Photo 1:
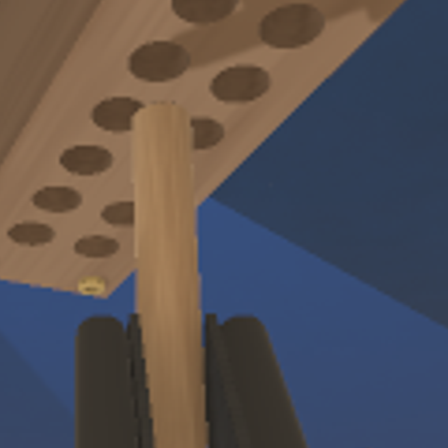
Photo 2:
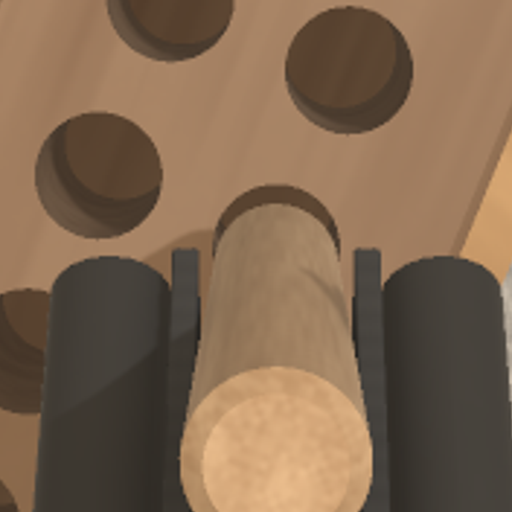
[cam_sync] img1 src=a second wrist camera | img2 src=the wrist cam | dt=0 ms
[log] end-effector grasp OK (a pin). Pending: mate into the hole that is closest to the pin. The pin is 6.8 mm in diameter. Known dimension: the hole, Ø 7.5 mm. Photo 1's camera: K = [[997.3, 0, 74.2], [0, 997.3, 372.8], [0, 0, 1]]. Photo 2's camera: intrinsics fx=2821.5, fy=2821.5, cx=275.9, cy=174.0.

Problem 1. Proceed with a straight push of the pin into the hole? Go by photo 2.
Yes. It's lined up and straight, so push it straight in.

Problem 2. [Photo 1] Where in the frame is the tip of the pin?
(161, 115)

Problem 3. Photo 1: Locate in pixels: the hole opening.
(159, 62)

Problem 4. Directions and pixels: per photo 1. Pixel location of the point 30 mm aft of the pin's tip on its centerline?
(170, 352)

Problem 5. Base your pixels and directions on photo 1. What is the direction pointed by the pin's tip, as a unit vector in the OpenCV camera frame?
[0.00, -0.93, 0.36]

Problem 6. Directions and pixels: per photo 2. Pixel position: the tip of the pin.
(276, 263)

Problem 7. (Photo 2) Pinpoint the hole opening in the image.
(276, 247)

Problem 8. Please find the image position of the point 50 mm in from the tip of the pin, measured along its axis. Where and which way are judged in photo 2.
(276, 422)

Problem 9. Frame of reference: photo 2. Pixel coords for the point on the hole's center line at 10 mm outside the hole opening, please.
(276, 268)

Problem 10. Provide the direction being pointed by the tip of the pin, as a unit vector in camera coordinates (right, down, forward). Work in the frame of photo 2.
[0.00, -0.09, 1.00]

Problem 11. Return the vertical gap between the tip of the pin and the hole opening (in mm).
8 mm

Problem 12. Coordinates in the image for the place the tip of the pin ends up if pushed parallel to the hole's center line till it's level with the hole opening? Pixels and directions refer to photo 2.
(276, 247)

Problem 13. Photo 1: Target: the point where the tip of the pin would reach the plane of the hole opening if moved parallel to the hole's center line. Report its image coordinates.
(159, 62)

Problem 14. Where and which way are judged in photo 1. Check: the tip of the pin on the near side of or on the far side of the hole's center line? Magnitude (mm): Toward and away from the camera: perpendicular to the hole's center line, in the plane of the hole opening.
0 mm
